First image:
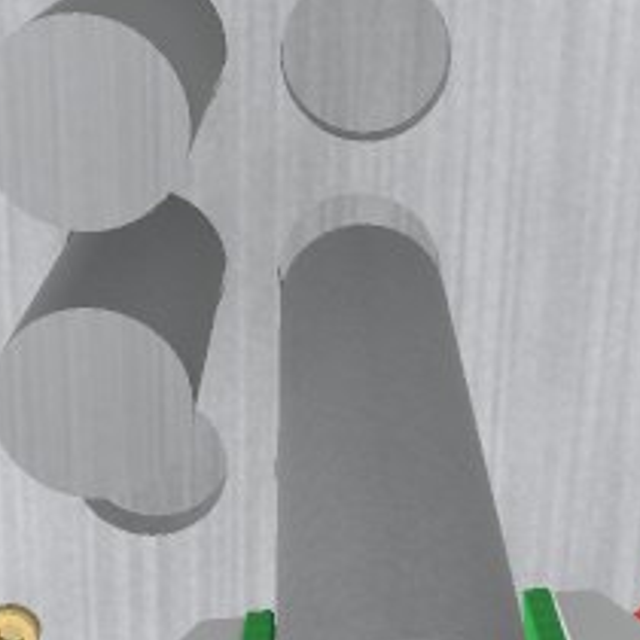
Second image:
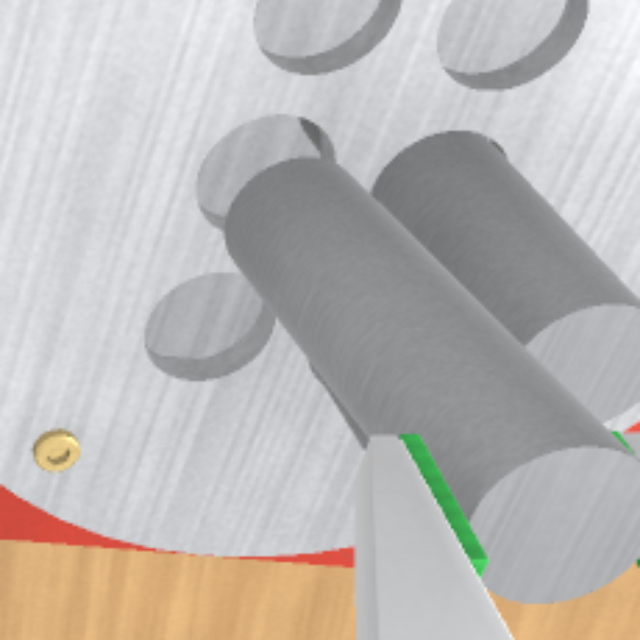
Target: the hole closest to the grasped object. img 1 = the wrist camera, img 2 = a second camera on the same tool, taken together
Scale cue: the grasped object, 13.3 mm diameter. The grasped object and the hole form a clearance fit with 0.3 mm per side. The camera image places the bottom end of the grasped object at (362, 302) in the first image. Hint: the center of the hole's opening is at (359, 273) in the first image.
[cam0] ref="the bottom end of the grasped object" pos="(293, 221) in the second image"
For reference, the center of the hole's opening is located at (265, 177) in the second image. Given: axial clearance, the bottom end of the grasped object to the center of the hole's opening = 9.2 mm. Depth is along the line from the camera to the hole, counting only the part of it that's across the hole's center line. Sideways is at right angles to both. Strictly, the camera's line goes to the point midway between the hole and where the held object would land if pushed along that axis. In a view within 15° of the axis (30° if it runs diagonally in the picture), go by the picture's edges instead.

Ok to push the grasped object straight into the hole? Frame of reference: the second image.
No. Tilt the grasped object's rear end 3 degrees left and 5 degrees to the far side, pivoting on its tip. Then slide it straight in.
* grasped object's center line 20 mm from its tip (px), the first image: (374, 414)
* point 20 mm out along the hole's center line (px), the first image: (365, 346)
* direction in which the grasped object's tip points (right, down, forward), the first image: [-0.05, -0.46, 0.89]
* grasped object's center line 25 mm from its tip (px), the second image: (391, 332)
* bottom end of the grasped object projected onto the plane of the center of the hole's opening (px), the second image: (264, 178)
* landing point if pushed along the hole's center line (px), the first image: (360, 271)
